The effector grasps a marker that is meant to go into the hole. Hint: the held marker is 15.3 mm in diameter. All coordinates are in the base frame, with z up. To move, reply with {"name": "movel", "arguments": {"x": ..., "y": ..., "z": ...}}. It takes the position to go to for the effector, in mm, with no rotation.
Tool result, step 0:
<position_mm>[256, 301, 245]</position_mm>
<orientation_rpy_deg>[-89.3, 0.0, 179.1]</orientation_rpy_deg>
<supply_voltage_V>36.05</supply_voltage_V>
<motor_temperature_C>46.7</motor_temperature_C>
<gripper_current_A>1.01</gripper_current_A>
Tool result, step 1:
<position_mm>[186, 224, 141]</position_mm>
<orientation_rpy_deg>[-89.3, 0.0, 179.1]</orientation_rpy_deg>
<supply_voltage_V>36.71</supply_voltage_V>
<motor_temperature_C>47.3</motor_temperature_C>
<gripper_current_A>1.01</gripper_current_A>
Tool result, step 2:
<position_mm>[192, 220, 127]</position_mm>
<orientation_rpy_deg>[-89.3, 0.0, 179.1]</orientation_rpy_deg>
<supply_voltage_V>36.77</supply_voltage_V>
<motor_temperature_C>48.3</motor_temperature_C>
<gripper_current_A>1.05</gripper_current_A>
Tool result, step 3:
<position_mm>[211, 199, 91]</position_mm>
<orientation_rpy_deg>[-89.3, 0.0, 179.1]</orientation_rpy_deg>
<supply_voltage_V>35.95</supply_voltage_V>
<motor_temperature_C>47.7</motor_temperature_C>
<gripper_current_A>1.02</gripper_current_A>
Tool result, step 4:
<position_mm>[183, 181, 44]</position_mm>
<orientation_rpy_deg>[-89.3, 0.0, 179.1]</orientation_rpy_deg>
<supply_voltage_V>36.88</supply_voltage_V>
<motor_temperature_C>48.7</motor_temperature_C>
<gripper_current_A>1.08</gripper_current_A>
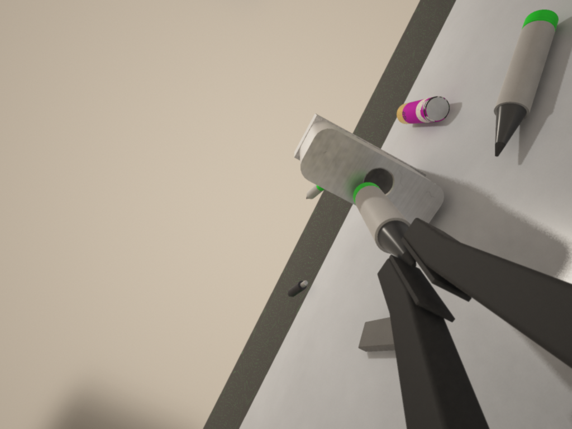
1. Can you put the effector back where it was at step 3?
{"name": "movel", "arguments": {"x": 211, "y": 199, "z": 91}}
